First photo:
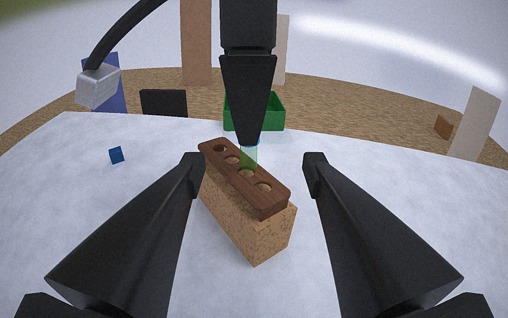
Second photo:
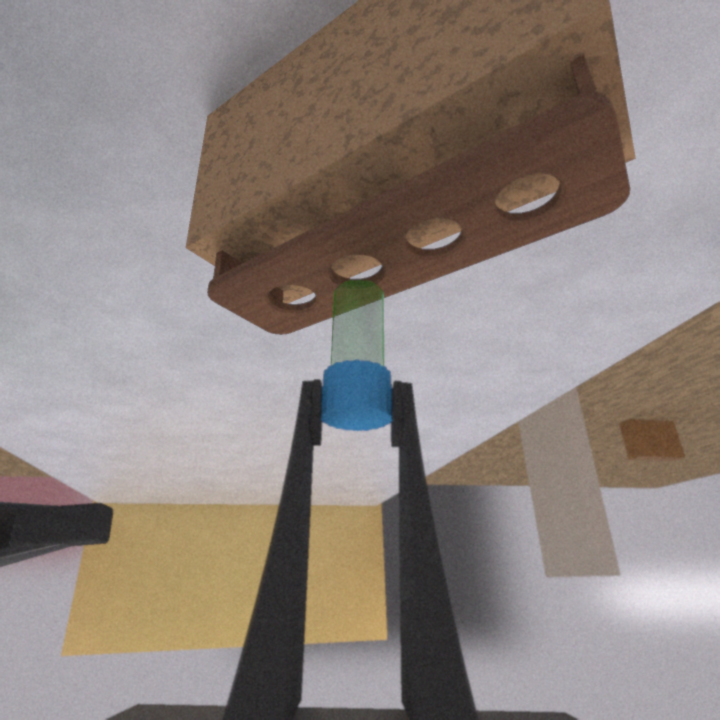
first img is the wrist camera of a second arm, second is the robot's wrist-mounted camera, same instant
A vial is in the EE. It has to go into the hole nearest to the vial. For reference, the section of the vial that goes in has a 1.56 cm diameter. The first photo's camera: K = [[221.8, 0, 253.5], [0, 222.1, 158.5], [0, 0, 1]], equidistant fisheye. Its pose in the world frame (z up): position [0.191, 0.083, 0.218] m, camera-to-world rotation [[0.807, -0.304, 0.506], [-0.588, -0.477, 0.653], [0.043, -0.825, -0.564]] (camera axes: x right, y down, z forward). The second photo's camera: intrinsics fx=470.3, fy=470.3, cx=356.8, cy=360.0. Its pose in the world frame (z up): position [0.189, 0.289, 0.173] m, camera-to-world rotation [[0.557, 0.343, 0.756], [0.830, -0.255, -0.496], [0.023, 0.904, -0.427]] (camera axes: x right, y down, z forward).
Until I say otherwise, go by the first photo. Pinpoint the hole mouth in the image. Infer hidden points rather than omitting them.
[246, 171]
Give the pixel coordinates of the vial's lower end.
[248, 166]
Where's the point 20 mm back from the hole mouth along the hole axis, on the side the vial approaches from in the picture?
[246, 154]
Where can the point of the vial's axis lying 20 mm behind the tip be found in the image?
[248, 149]
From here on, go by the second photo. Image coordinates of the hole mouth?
[356, 272]
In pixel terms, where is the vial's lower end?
[358, 292]
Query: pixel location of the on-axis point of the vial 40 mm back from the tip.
[356, 413]
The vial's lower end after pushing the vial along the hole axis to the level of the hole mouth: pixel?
[358, 277]
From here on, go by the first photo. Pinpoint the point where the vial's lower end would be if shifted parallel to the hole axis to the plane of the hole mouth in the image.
[248, 171]
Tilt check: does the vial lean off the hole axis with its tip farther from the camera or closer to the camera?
Farther
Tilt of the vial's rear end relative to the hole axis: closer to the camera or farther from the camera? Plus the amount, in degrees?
Closer, 2.3°
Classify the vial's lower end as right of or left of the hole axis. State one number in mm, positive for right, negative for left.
2.6
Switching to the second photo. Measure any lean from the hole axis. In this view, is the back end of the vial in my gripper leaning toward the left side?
Yes
